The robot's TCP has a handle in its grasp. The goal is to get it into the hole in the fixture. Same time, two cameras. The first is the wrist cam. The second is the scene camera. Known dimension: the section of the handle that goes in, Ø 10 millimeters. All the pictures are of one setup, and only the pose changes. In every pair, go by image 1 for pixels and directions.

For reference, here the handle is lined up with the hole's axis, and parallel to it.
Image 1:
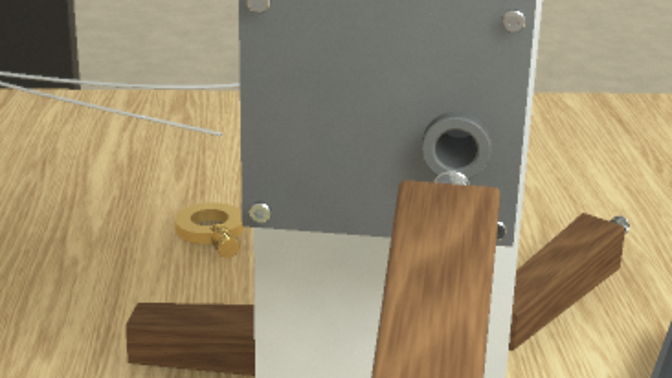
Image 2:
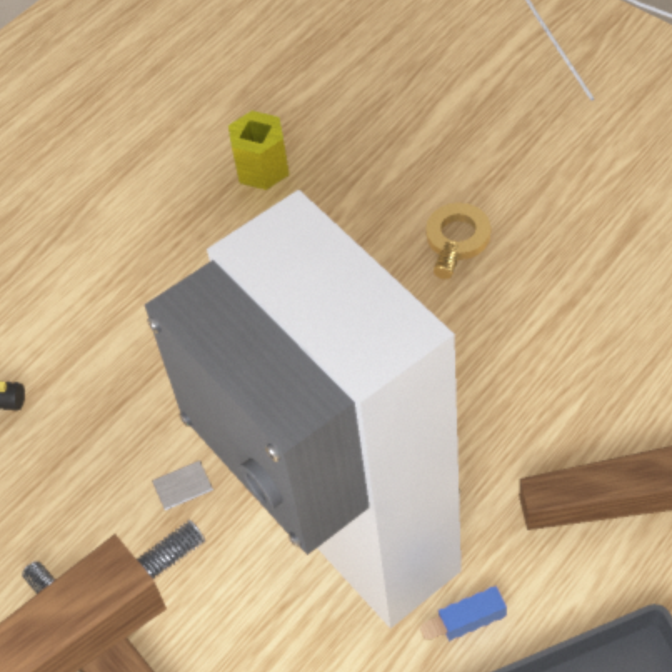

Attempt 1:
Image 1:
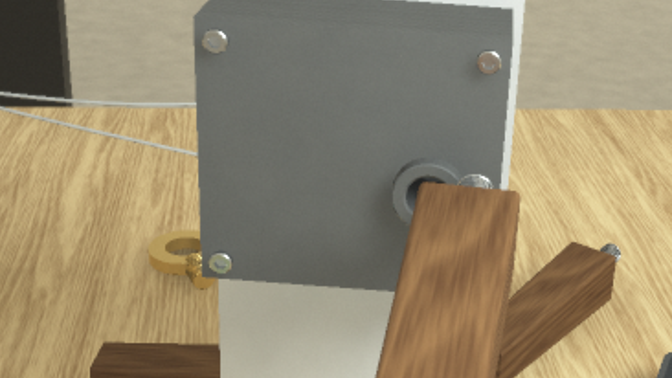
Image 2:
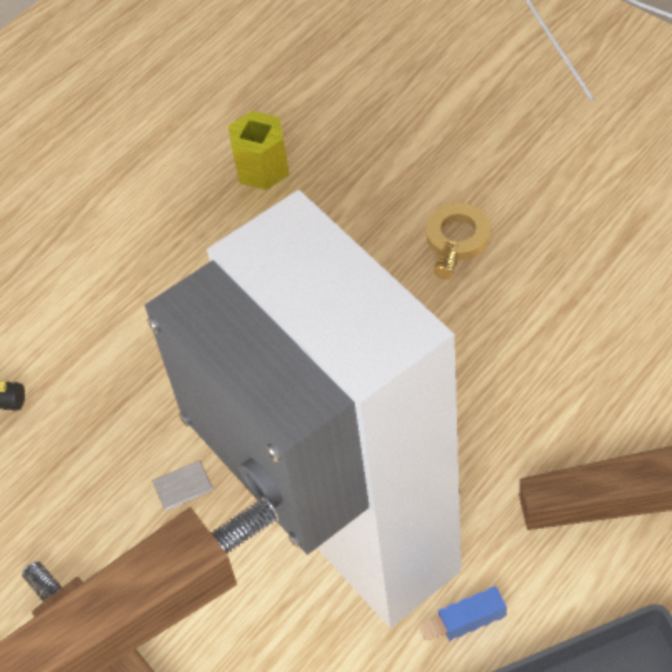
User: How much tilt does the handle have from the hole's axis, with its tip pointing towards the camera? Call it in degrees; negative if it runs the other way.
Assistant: 0

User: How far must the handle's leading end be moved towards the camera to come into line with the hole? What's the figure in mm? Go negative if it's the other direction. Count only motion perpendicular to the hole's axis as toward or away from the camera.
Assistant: -4.2
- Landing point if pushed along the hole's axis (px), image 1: [475, 188]

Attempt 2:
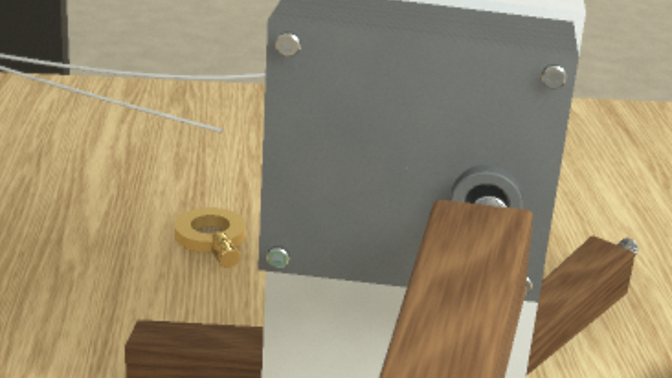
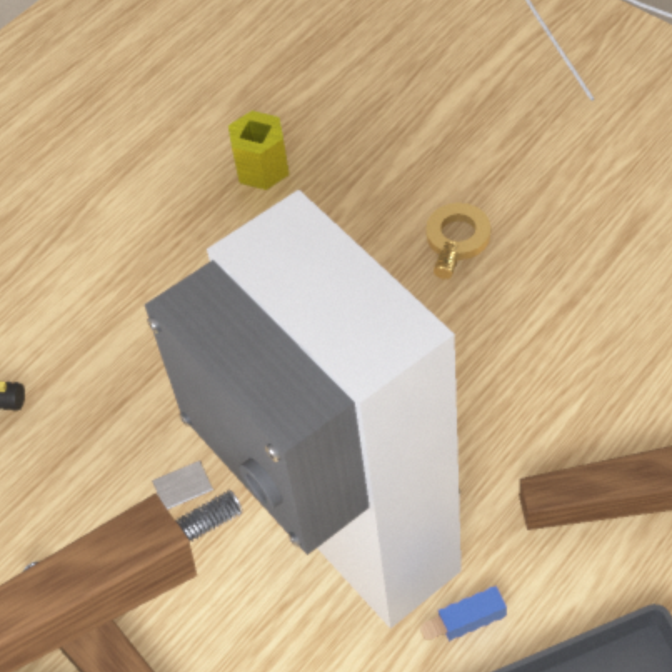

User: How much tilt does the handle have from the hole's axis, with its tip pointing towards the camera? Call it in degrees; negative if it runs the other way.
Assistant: -5

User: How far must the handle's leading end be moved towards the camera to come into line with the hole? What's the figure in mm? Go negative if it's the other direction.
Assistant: -2.0
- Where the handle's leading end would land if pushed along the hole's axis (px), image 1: [490, 198]
